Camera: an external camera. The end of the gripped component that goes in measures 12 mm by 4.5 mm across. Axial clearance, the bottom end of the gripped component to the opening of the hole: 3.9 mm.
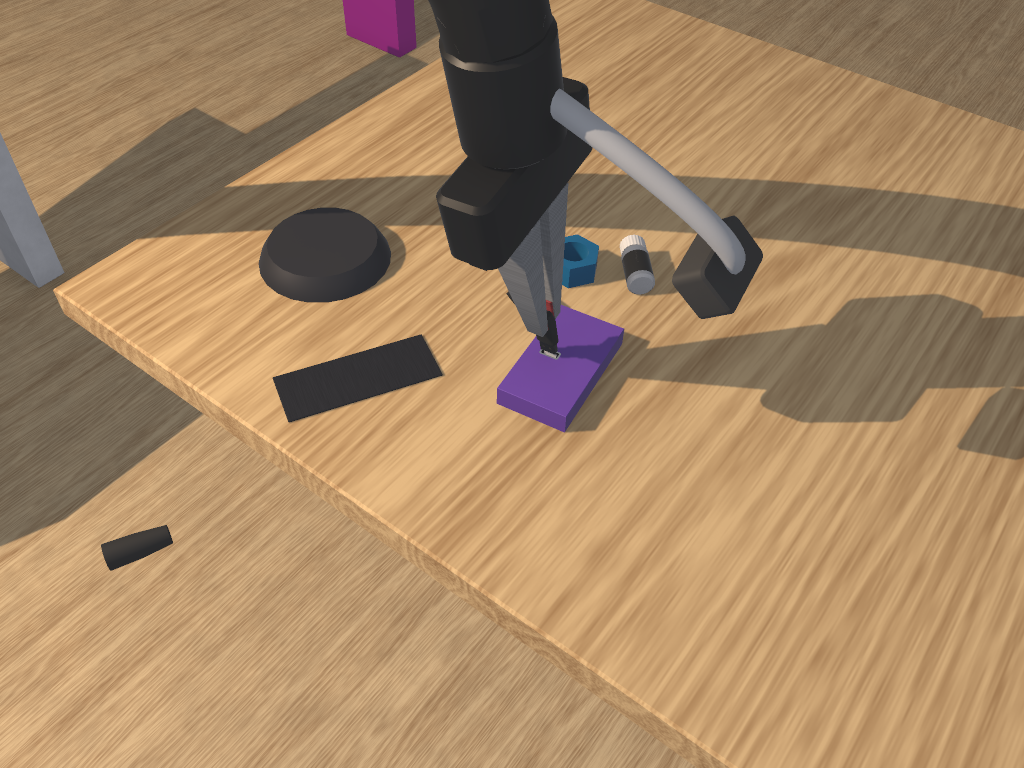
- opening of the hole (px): [550, 353]
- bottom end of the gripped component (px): [549, 349]
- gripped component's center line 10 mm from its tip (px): [547, 341]
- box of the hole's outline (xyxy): [540, 347, 559, 358]
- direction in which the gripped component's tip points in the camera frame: [0.13, 0.58, 0.81]
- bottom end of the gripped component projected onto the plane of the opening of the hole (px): [548, 353]
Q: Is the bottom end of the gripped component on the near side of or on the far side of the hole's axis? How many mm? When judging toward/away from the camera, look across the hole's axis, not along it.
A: 1 mm to the near side
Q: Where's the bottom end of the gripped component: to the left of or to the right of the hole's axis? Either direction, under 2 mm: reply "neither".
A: neither
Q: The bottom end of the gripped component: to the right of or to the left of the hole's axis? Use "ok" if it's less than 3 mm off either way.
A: ok
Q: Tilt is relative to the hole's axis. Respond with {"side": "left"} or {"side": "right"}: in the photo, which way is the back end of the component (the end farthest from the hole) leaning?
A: {"side": "left"}
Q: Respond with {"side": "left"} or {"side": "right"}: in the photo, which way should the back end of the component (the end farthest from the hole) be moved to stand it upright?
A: {"side": "right"}
